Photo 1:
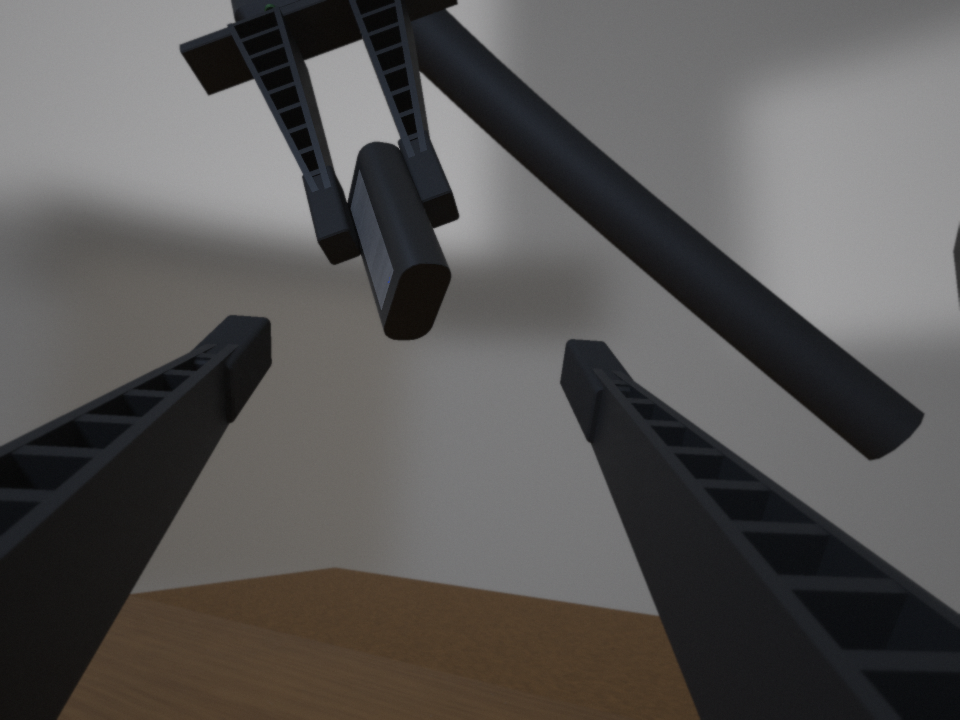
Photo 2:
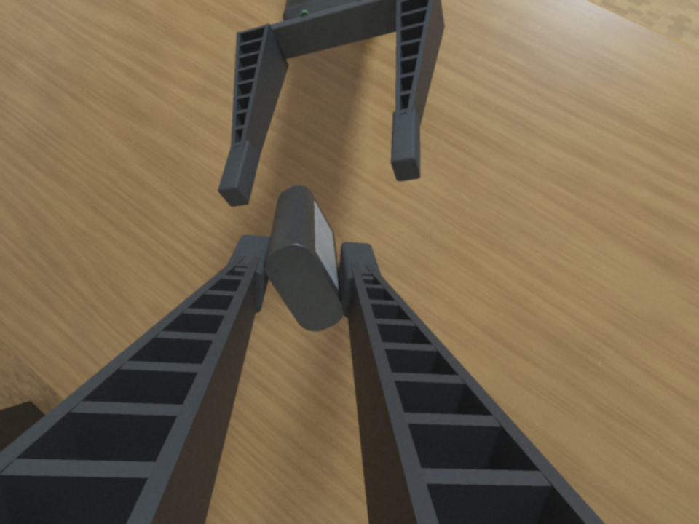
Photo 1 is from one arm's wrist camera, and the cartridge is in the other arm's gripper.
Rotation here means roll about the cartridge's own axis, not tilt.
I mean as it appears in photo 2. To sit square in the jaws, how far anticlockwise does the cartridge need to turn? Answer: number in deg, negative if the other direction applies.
-32

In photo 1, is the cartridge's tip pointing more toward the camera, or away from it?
toward

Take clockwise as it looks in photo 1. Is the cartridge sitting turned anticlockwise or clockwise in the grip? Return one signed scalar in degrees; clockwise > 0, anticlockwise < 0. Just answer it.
32

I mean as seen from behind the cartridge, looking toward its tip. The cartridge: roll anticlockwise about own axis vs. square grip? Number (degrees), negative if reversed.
32

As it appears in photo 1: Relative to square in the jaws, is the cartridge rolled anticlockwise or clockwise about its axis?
clockwise
